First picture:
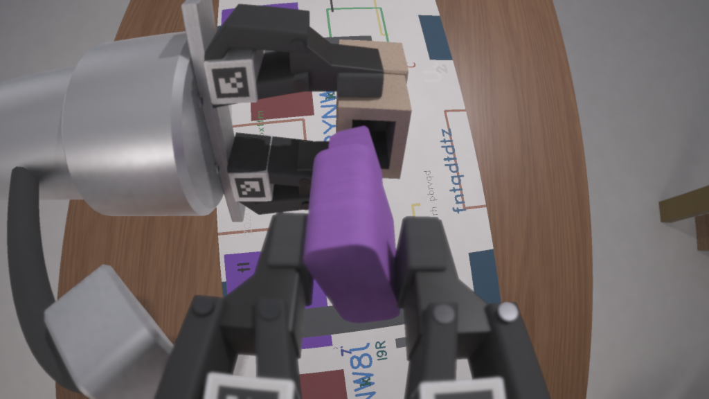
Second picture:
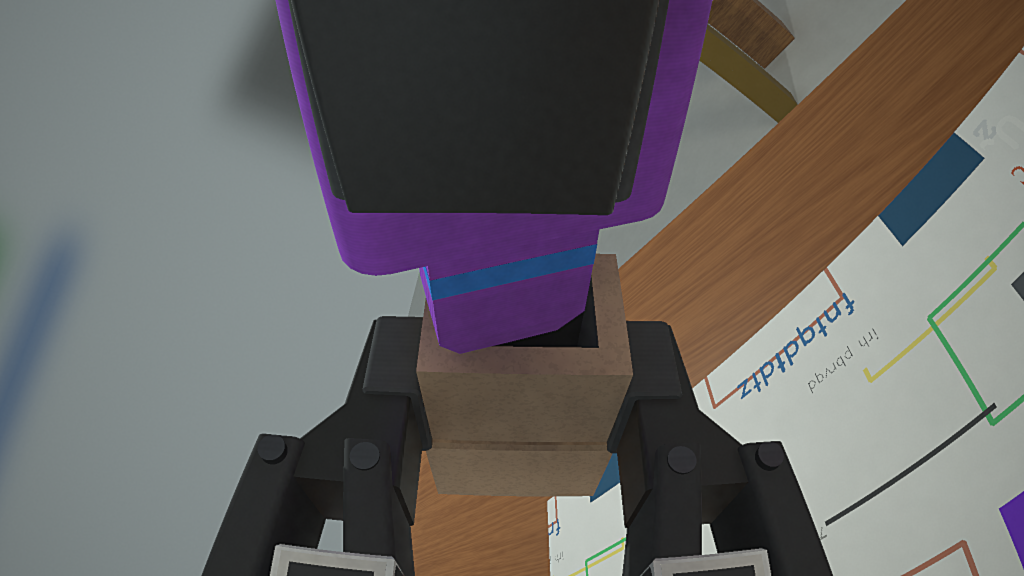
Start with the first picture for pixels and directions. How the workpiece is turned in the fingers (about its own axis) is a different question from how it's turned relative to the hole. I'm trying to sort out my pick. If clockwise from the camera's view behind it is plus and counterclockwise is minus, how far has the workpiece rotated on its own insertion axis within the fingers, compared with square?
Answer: -17°
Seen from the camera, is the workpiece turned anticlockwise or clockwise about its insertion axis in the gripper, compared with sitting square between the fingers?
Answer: Anticlockwise
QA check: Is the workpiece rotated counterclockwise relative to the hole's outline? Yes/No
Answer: Yes
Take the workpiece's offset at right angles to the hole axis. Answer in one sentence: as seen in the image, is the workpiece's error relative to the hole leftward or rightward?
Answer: Its error is leftward.
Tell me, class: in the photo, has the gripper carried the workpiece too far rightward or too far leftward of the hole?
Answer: It has carried it too far leftward.
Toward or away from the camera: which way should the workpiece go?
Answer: Away from the camera
